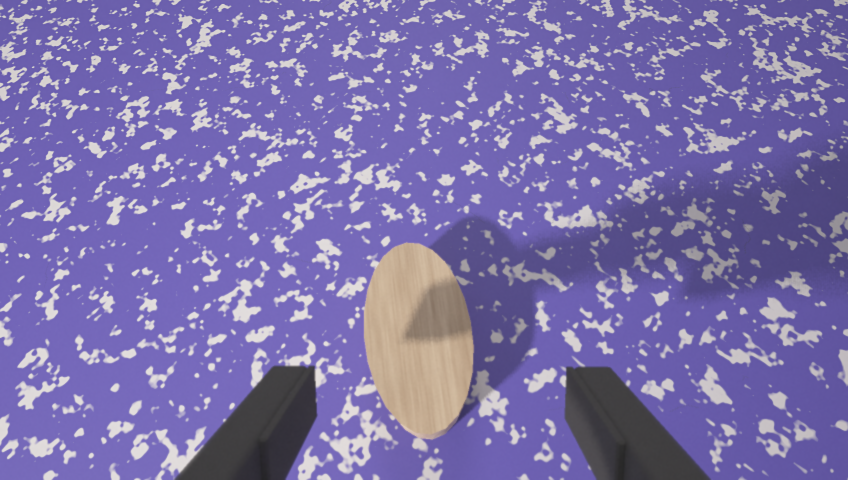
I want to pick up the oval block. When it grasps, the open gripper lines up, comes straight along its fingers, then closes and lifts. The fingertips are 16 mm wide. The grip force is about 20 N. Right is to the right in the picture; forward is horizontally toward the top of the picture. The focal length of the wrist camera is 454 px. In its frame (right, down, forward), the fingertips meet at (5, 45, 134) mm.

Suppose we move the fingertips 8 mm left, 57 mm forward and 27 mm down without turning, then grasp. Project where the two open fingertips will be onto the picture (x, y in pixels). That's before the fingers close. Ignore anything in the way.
(329, 255) and (509, 255)

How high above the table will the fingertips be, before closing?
38 mm

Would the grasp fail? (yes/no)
yes
